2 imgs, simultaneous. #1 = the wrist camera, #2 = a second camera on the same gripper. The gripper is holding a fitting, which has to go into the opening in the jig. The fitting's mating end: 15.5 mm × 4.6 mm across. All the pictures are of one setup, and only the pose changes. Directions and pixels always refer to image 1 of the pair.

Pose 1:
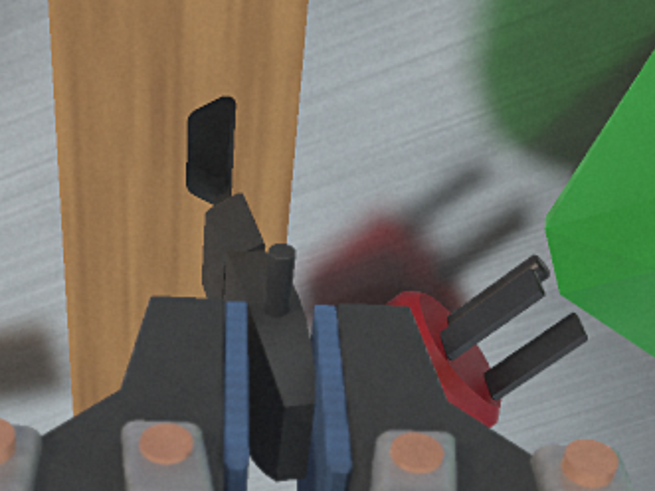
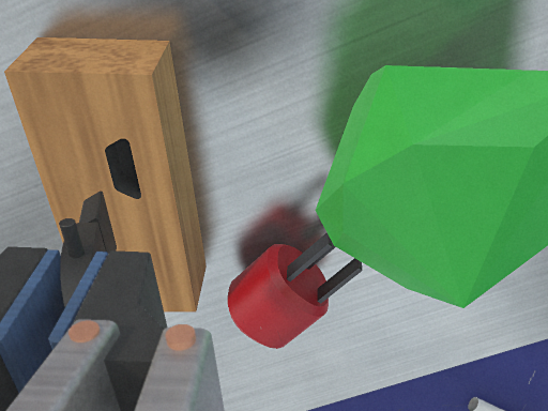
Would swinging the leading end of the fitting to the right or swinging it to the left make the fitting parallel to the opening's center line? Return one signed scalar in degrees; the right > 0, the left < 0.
9
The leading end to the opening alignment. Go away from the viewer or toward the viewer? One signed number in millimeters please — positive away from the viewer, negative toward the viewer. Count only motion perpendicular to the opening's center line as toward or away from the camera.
0.2
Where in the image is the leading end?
(220, 245)
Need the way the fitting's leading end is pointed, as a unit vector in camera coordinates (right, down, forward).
[-0.22, -0.66, 0.72]

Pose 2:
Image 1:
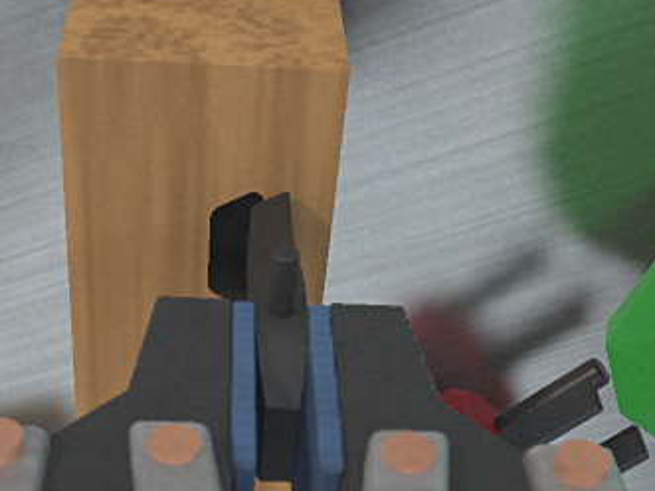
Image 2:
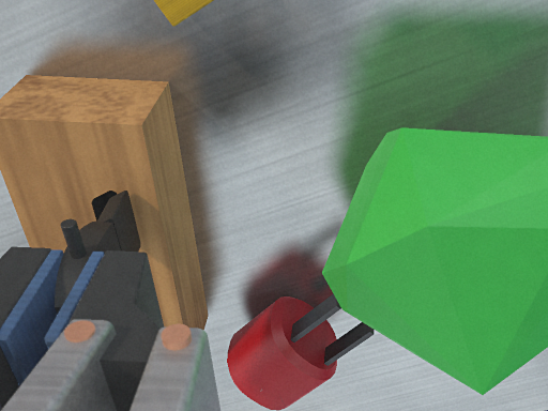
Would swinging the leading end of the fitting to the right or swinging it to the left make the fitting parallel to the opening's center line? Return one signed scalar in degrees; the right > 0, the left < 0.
1
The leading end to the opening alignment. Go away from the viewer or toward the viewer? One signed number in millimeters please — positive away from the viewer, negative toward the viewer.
1.8
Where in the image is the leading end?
(266, 242)
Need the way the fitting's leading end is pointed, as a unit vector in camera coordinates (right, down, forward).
[-0.02, -0.68, 0.74]

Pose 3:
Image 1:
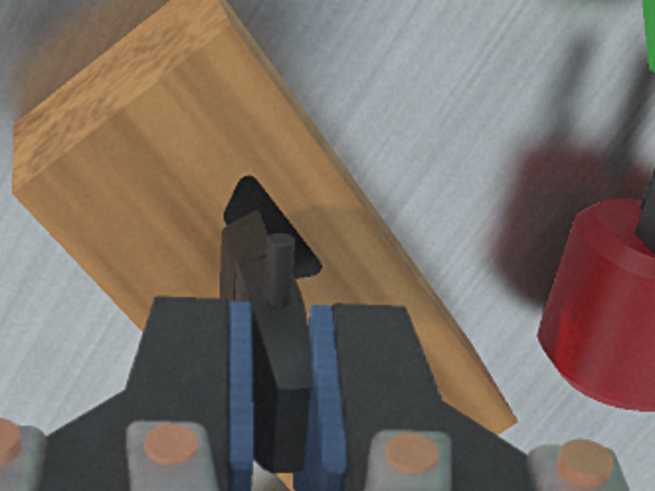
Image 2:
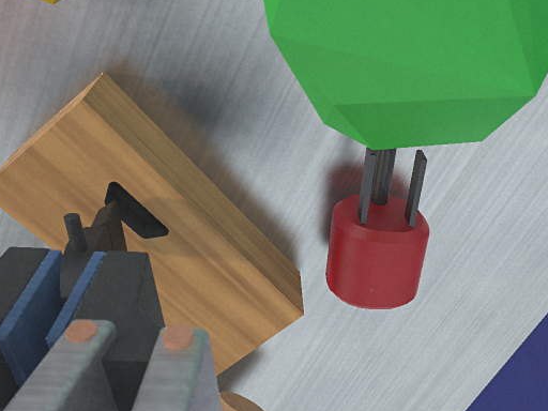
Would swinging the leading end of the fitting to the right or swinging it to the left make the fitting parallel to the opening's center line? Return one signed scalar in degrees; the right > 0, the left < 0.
0
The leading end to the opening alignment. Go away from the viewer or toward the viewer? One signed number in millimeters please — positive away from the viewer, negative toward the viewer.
-0.6
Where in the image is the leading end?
(237, 265)
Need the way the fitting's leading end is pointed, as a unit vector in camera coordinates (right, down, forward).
[-0.15, -0.56, 0.81]
